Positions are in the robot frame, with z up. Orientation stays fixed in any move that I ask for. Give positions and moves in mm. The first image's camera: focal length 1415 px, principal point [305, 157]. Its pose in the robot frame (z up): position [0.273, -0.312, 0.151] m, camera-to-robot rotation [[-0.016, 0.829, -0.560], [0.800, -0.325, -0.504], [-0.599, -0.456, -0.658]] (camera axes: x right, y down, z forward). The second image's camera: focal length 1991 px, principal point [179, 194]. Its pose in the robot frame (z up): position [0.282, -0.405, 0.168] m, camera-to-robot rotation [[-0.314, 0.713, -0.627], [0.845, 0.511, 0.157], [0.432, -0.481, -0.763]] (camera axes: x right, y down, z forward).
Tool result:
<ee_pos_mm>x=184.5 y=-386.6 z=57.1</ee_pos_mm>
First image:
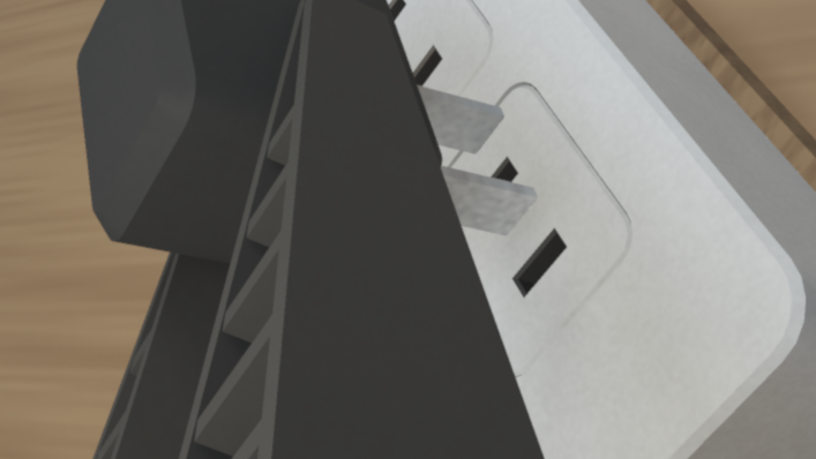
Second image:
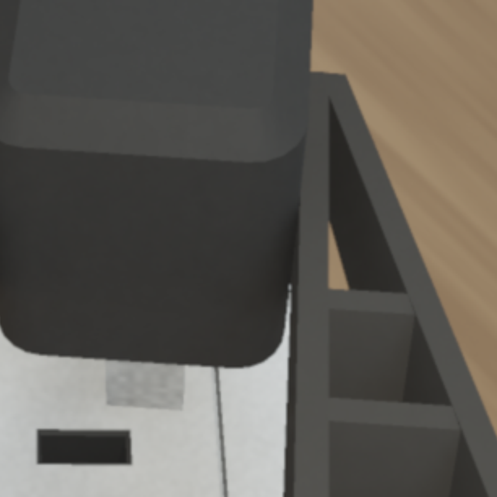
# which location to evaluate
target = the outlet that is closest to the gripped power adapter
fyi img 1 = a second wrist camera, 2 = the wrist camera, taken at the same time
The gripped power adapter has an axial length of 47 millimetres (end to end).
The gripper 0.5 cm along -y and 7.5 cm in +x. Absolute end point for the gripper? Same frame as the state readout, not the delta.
x=259.5 y=-391.6 z=57.1
